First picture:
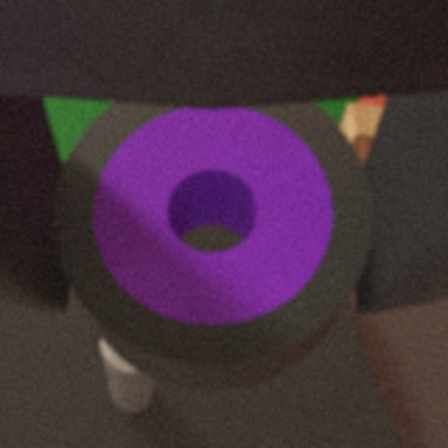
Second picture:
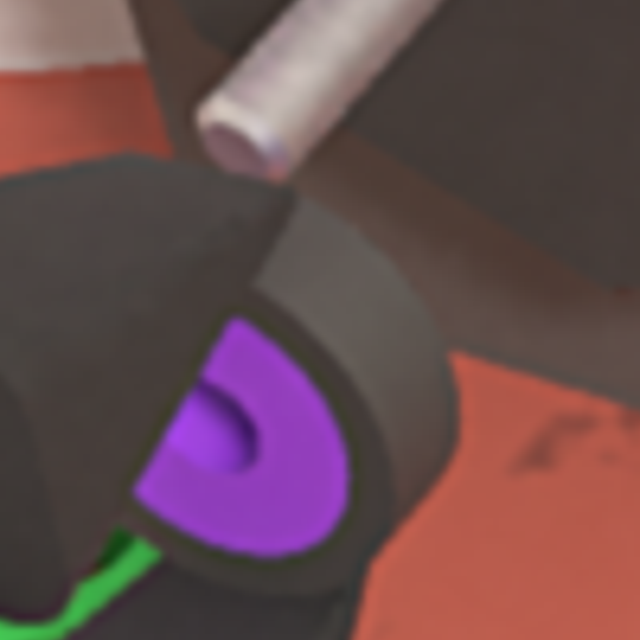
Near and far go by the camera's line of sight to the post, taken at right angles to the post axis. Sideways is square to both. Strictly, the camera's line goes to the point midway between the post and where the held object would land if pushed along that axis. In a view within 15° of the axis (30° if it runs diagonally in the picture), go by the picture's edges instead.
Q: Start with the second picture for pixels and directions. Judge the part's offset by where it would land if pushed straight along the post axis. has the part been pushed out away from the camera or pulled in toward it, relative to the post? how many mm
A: pushed out away from the camera, 2 mm
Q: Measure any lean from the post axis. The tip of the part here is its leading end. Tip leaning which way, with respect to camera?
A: Away from the camera.
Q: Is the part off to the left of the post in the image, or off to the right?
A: It's off to the right.
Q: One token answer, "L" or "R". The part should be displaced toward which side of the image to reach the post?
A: L
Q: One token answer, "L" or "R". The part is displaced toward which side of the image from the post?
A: R
